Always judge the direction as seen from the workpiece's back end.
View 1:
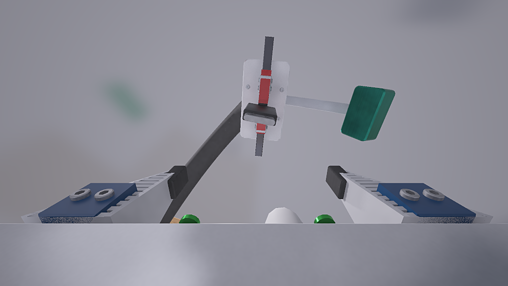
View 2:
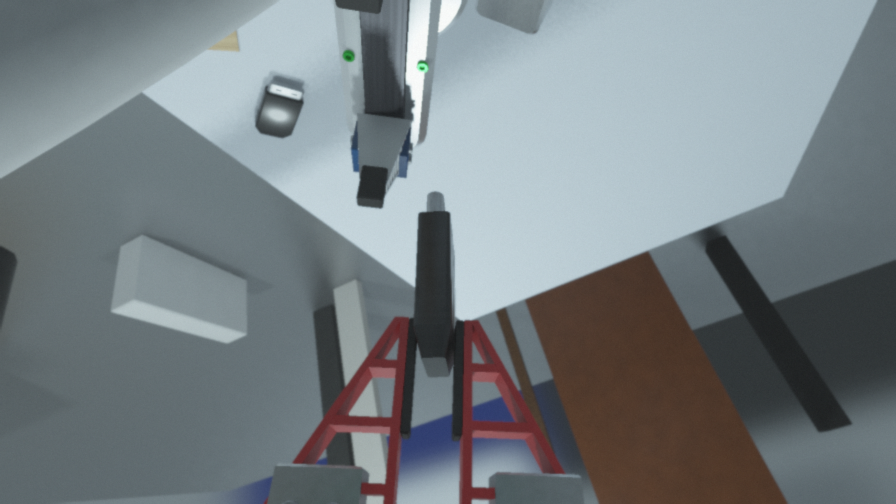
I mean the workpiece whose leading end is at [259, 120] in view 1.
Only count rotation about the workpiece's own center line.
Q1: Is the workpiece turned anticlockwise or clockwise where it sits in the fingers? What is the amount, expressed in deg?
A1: anticlockwise, 6°
